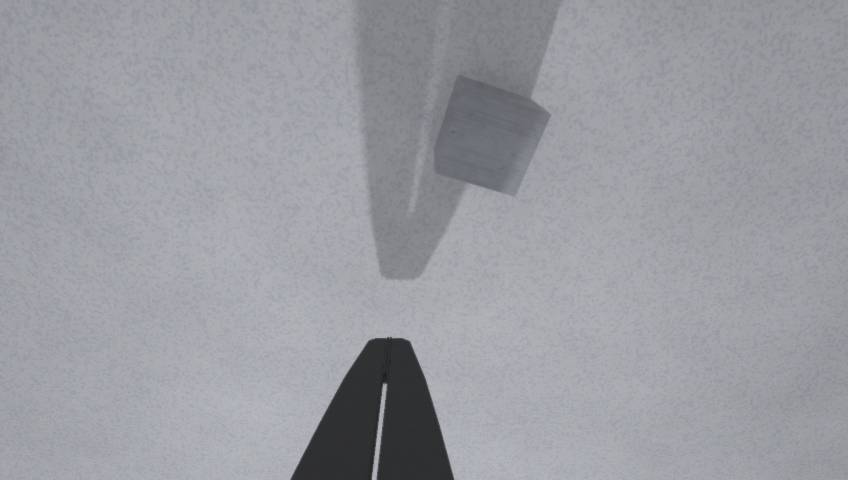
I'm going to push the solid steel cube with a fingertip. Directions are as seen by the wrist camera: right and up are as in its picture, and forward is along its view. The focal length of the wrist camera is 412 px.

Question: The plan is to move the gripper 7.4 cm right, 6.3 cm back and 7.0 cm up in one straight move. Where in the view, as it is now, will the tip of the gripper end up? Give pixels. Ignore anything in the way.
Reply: [817, 1]

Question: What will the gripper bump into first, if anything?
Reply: Nothing

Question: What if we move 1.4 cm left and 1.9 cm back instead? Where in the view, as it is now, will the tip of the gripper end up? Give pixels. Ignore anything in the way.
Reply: [330, 360]

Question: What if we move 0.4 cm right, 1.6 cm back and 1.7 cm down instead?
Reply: [399, 419]

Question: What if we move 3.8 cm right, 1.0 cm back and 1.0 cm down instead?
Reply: [517, 387]

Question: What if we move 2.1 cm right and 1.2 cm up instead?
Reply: [456, 305]

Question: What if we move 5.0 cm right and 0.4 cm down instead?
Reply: [550, 356]
